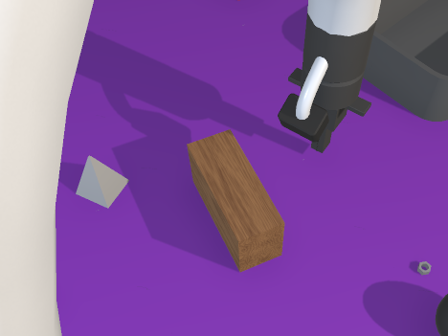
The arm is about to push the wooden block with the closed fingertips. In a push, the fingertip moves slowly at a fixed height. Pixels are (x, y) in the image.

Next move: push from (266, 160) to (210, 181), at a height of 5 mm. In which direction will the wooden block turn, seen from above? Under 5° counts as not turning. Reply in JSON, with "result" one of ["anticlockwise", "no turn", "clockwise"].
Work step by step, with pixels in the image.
In the image, it goes mostly left.
The center of mass is at (235, 200). Projected to the push's height, it's at (235, 214).
The push's line passes above the center of mass.
Pushing left, above the center of mass, turns it counterclockwise.
Answer: {"result": "anticlockwise"}
